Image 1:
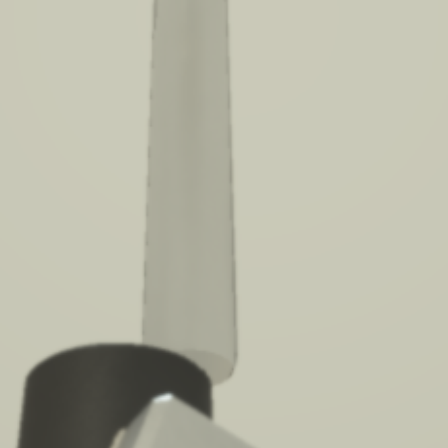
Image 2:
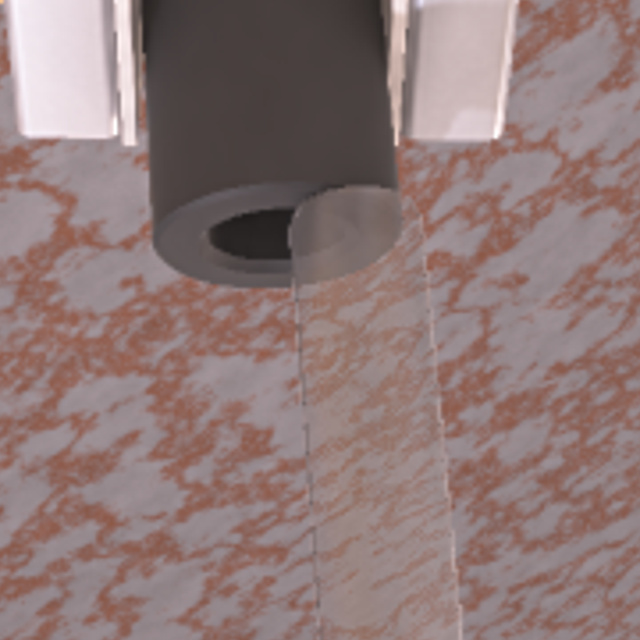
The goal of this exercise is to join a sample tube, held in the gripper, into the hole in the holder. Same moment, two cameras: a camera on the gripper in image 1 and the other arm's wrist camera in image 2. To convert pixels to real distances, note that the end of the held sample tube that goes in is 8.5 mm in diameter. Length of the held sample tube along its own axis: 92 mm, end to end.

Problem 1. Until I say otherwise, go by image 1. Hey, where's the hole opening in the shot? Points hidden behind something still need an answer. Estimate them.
(119, 384)

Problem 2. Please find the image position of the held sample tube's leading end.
(189, 370)

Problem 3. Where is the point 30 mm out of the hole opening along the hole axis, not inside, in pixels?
(134, 116)

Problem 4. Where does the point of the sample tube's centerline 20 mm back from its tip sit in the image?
(190, 180)

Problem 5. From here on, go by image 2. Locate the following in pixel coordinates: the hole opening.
(278, 242)

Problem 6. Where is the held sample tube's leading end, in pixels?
(355, 211)

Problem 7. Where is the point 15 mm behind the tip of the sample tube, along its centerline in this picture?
(373, 436)

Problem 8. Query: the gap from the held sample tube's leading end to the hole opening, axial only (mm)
0.2

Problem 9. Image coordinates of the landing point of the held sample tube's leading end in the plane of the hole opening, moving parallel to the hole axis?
(354, 209)

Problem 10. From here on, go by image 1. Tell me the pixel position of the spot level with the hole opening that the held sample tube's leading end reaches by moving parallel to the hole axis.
(189, 372)

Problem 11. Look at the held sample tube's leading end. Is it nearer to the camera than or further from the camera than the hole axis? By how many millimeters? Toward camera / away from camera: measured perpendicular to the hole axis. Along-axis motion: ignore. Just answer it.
2.5 mm nearer

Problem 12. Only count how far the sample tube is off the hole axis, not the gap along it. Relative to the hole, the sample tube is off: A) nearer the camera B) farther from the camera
A

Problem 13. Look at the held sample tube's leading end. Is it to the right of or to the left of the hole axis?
Right

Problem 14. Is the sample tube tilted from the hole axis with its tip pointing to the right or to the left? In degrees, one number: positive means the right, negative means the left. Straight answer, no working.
0

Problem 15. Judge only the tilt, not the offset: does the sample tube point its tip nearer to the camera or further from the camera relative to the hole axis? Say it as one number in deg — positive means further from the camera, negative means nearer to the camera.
0
